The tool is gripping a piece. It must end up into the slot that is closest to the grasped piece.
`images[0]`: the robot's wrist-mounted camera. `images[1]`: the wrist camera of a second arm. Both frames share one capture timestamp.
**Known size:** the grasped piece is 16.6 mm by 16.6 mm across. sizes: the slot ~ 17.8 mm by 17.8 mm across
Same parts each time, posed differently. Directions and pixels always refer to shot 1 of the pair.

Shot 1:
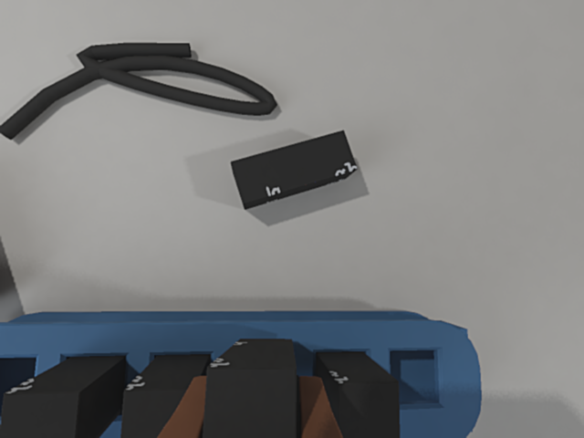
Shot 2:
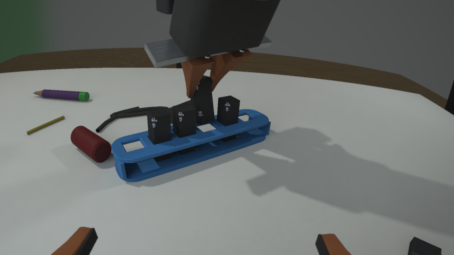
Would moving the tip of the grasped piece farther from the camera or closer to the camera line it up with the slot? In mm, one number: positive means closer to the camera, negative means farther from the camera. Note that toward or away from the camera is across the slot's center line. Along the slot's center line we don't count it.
-6
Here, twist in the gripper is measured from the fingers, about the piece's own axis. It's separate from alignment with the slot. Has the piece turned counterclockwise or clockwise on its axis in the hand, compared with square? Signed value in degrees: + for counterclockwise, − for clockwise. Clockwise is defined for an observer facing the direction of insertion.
0.0
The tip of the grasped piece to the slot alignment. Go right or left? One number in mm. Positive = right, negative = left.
-1
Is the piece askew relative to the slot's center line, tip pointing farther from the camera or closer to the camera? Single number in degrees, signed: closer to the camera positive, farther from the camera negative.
-7.7
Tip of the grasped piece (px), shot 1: (265, 366)
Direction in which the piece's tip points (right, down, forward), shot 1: [-0.02, 0.24, 0.97]
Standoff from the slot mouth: 4 mm

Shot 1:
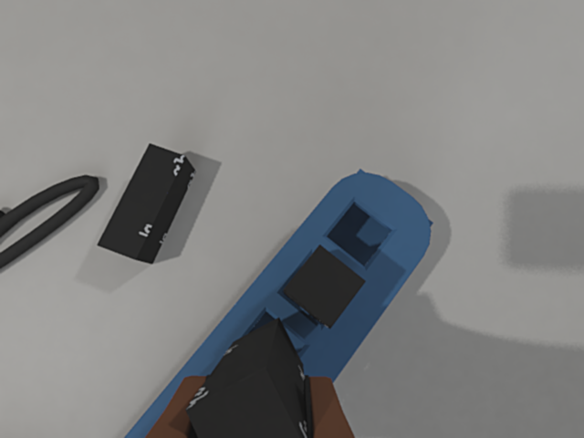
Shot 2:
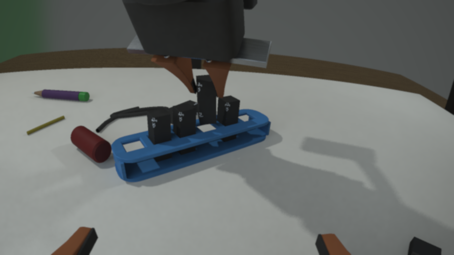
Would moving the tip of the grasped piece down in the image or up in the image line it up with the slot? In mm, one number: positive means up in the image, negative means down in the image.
0
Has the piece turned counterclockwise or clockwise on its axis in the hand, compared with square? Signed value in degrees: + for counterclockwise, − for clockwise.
28.3
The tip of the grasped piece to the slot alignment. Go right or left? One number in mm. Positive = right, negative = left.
0
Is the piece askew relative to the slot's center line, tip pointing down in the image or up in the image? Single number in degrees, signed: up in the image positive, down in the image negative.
7.9
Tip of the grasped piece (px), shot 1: (268, 352)
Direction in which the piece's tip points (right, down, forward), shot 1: [0.01, 0.11, 0.99]
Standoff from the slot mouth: 7 mm
